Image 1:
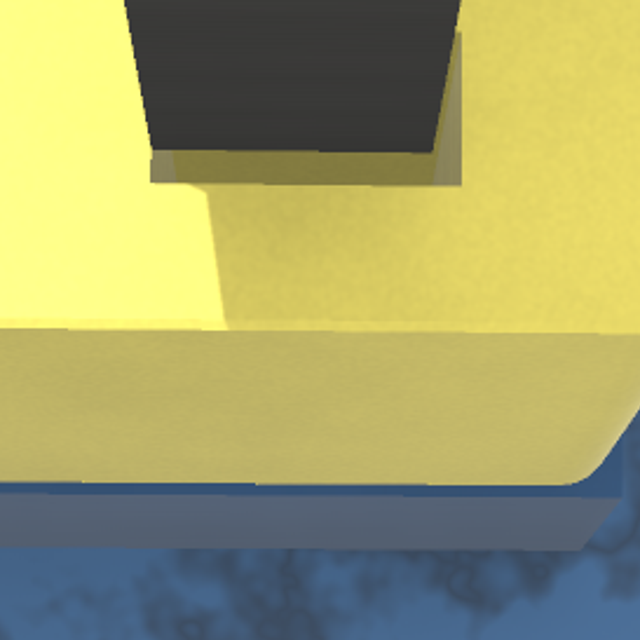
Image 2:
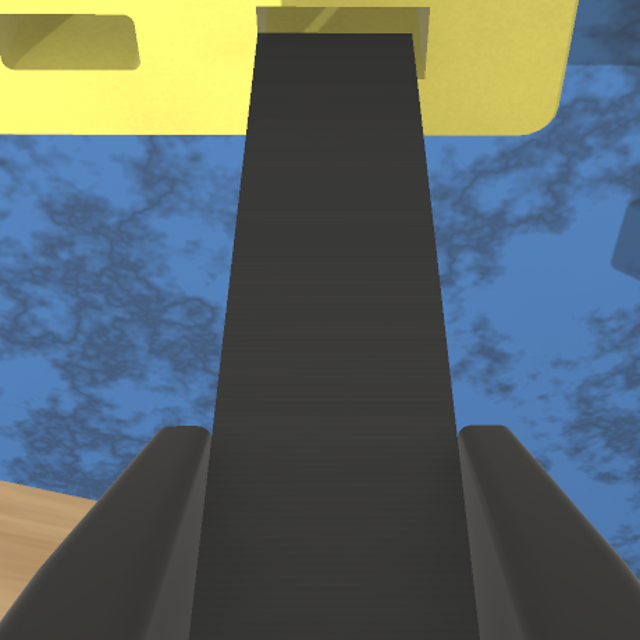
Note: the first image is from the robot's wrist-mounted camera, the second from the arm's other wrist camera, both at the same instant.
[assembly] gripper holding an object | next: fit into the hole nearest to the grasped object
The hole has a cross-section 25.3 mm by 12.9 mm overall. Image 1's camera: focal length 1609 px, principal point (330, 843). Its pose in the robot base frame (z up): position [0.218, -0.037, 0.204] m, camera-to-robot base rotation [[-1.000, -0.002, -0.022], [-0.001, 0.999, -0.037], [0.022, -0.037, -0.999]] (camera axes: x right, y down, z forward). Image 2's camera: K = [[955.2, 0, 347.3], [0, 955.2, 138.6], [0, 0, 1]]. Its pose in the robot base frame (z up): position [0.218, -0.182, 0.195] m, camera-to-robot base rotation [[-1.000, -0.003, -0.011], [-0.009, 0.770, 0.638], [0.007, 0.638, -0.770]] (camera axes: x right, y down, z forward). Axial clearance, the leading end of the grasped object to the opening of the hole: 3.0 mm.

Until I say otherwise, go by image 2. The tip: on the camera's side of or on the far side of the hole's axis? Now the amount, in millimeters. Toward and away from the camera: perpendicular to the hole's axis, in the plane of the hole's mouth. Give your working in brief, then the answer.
Image 2: tip at (334, 58), hole at (342, 43)
Image 1: tip at (292, 95), hole at (306, 107)
Let g be the gap along the axis, d the offset away from image 2's camera, and s the offset to the right in image 2
s ≈ -1.2 mm
In image 2 it looks 2.1 mm out along the axis: 0.56 g + 0.83 d + 0.01 s = 2.1
In image 1 it looks 0.8 mm out along the axis: 0.45 g - 0.89 d + 0.01 s = 0.8
Solving: g = 2.9 mm, d = 0.6 mm
Answer: 0.6 mm to the far side
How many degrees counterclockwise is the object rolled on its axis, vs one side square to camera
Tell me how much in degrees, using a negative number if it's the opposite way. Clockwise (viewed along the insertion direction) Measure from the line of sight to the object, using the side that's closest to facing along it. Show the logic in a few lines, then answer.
Across its tip, its midline runs from (264, 58) to (405, 58)
Square to the camera, that would run from (264, 58) to (405, 58)
So it's rolled about 0°
Answer: 0
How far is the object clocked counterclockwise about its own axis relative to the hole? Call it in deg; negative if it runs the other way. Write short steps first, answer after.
Across its tip, its midline runs from (264, 58) to (405, 58)
Matched to the hole, that would run from (264, 58) to (405, 58)
So it's rolled about 0°
Answer: 0
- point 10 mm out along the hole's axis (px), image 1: (307, 41)
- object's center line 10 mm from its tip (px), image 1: (292, 26)
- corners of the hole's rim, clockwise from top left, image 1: (151, 27), (461, 31), (462, 186), (150, 183)
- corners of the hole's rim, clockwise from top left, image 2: (255, 6), (430, 7), (424, 79), (260, 78)
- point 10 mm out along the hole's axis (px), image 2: (343, 83)
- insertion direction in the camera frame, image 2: [-0.01, -0.64, 0.77]
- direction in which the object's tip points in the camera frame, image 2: [-0.01, -0.64, 0.77]
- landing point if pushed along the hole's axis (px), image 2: (335, 46)
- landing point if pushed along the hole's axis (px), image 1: (292, 113)
